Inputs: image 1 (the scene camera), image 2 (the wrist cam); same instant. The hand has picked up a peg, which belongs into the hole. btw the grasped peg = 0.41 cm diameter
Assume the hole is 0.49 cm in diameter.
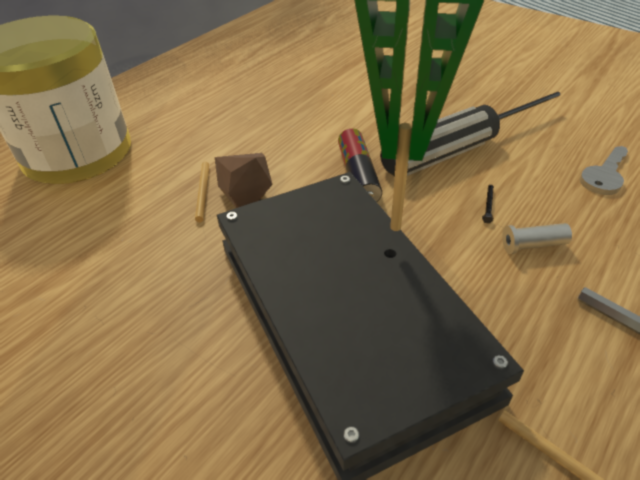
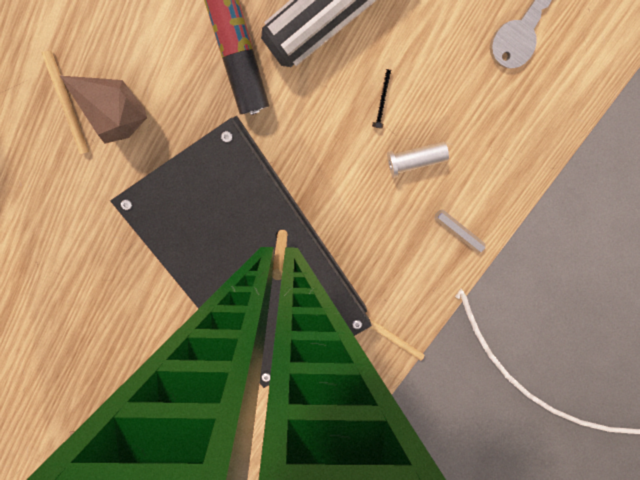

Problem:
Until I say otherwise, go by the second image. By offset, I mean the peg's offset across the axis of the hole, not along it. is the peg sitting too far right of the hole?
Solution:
yes
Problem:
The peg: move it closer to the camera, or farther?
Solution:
Farther
